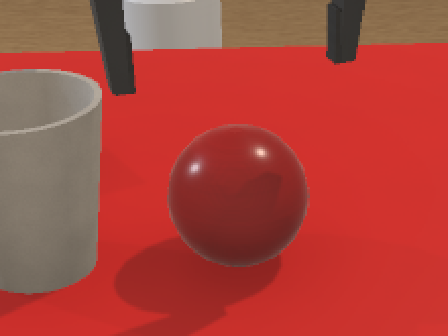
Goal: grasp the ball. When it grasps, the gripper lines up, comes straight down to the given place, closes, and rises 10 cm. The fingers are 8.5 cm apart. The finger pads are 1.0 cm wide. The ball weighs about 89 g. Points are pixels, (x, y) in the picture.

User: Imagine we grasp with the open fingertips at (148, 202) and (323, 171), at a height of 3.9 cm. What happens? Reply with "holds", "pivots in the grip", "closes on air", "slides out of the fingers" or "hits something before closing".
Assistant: holds
